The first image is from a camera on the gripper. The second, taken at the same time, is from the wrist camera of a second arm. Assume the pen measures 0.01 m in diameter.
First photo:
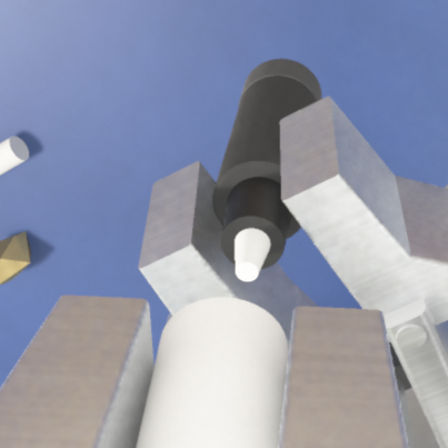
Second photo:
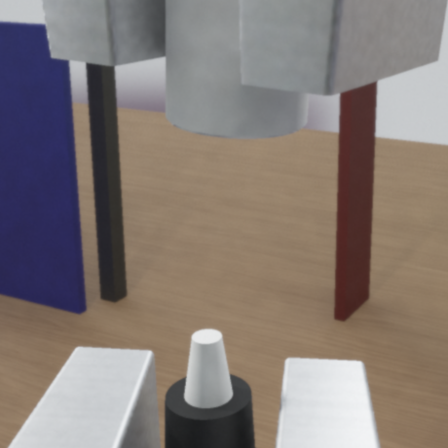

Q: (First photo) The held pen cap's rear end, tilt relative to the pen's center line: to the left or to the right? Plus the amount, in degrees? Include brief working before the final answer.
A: Leading end at [224, 347]
10 mm back along its center line: [216, 413]
If it were straight, that would be at [210, 413]
The difference has a component of 5.6 px to the right
At about 10.1 px/mm, that's 5.6 / 10.1 = 0.6 mm
Its rear end leans asin(0.6 / 10) = 3° that way, so its leading end points to the left
=> 3° right

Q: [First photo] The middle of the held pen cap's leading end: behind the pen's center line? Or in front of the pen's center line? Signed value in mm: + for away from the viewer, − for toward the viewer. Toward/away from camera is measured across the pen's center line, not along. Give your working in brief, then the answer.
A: The first photo: leading end at [224, 347], pen at [246, 271]
The second photo: leading end at [237, 120], pen at [206, 336]
Let g be the gap along the axis, d the offset away from the first photo's camera, and s the offset to the right in the first photo
s ≈ -0.8 mm
In the first photo it looks 8.4 mm out along the axis: 0.59 g + 0.81 d = 8.4
In the second photo it looks 21.0 mm out along the axis: 0.88 g - 0.3 d - 0.37 s = 21.0
Solving: g = 21.7 mm, d = -5.4 mm
=> -5.4

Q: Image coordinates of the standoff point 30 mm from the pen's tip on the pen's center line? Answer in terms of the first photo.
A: [213, 440]

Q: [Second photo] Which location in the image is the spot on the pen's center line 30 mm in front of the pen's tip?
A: [198, 40]

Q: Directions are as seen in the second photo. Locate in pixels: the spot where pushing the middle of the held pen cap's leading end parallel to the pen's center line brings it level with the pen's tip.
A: [239, 316]

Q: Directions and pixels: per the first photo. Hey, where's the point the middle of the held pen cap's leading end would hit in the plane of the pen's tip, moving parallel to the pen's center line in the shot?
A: [247, 238]
